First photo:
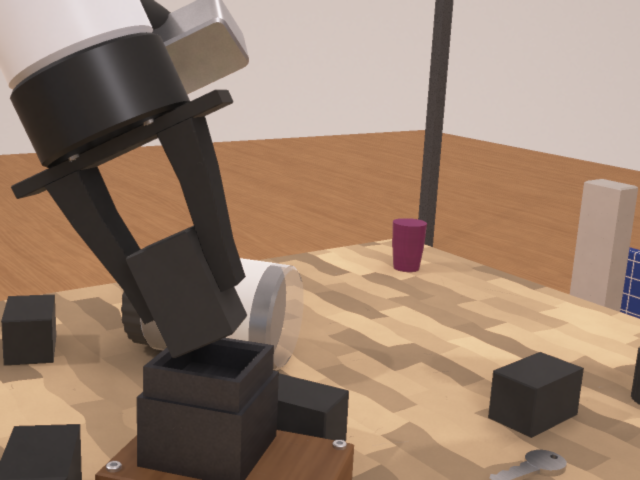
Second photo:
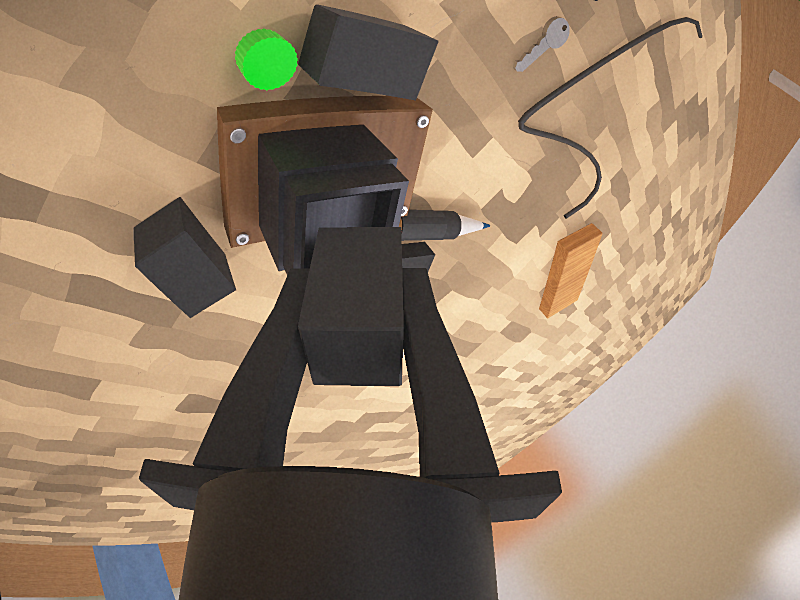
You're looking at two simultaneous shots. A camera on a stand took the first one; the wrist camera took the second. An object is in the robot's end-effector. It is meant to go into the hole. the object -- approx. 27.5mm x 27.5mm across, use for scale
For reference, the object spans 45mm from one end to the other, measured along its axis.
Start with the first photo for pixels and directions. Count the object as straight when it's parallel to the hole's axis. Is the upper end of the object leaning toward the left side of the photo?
Yes

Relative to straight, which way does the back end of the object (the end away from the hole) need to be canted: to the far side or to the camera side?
Camera side

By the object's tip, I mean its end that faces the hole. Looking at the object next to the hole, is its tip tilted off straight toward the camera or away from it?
Its tip is tilted off toward the camera.

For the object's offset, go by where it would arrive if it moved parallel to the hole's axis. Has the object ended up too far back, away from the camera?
No

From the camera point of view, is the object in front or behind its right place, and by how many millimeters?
In front, 3.0 mm

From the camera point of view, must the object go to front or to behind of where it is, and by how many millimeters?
To behind, 3.0 mm
